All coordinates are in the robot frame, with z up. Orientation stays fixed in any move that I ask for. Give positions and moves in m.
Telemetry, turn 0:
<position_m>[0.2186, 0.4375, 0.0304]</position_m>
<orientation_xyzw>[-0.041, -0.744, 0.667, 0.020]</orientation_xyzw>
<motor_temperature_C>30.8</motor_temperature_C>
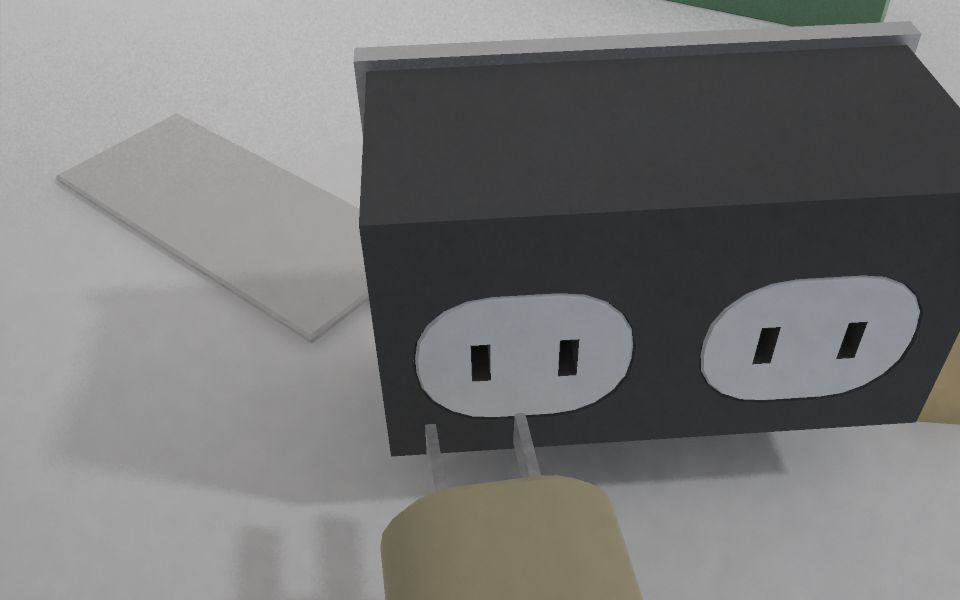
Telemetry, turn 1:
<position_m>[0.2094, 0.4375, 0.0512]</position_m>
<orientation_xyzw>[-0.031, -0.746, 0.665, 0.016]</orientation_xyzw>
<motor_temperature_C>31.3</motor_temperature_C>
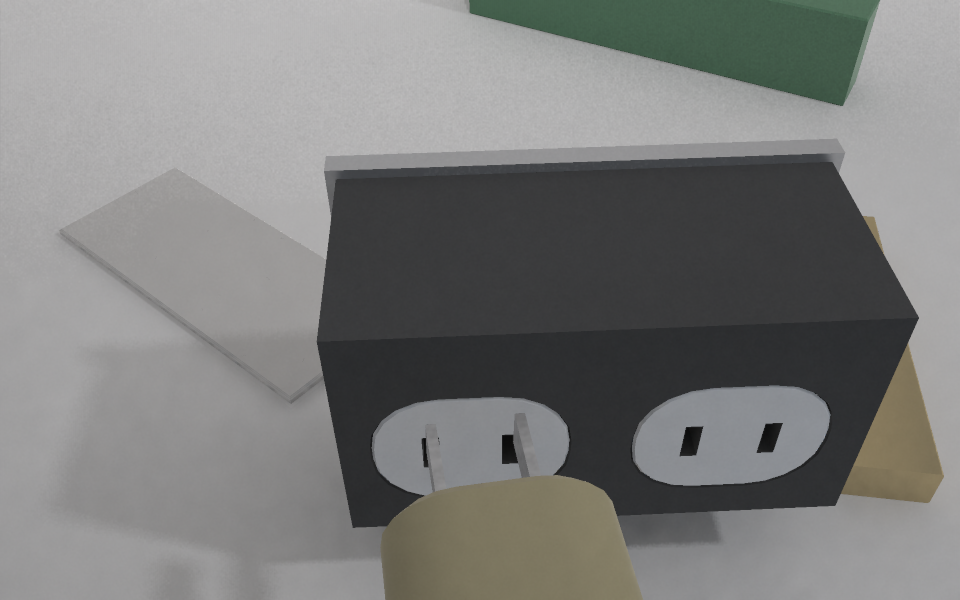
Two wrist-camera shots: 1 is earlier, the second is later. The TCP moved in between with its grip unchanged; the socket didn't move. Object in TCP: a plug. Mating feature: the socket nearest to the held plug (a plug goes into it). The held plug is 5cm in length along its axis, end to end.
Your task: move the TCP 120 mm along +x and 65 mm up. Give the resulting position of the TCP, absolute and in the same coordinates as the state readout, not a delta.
[0.3294, 0.4375, 0.1162]
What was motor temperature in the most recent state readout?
31.3 C
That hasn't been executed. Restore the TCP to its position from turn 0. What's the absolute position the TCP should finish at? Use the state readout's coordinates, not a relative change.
[0.2186, 0.4375, 0.0304]
